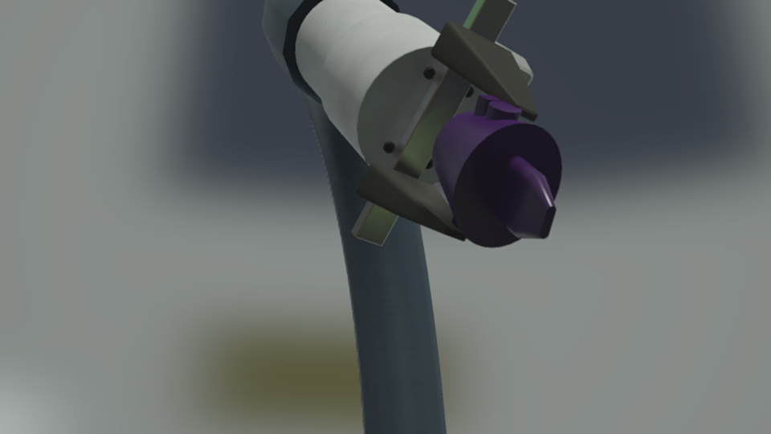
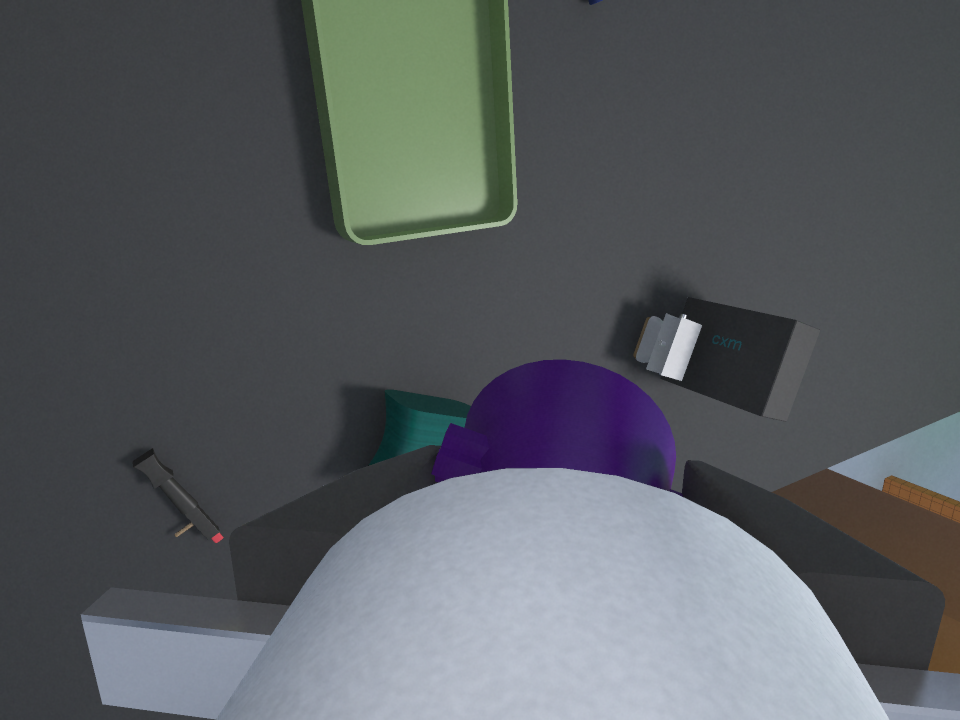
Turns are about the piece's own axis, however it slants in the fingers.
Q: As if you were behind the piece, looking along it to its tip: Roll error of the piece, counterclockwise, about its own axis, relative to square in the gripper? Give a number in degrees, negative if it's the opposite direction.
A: -18.1
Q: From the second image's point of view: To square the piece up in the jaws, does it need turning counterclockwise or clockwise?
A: counterclockwise
